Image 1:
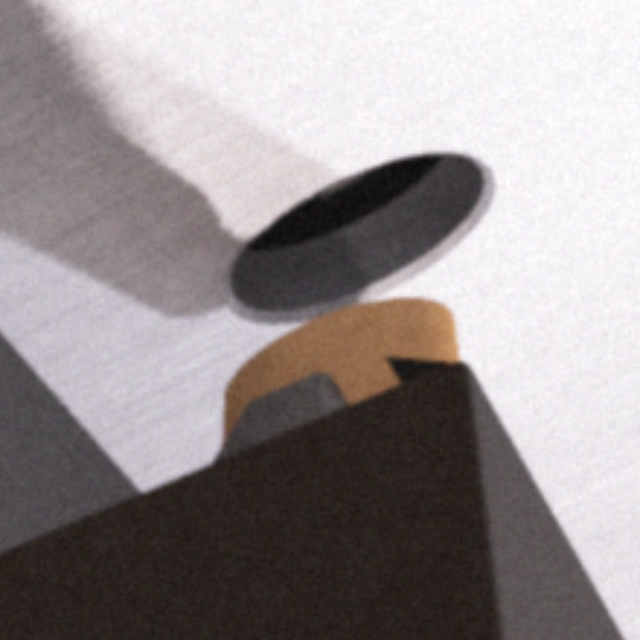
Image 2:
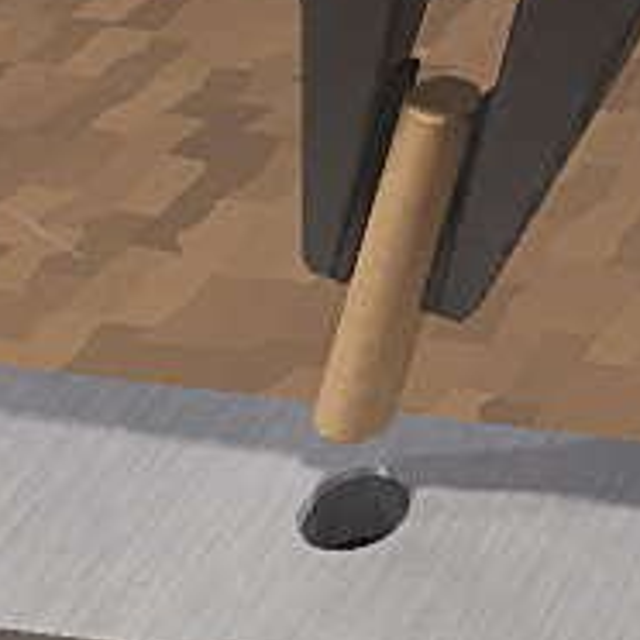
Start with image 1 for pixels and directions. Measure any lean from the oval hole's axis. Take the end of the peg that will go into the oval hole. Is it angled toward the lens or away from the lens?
Away from the lens

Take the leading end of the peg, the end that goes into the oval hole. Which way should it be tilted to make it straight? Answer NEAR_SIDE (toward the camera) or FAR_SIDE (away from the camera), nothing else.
NEAR_SIDE

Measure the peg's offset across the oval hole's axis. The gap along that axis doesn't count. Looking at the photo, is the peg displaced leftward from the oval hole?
Yes

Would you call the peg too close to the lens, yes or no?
No

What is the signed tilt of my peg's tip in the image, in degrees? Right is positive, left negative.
9°

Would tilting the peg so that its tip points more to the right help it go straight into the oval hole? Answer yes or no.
no

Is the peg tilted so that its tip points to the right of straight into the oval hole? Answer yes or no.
yes
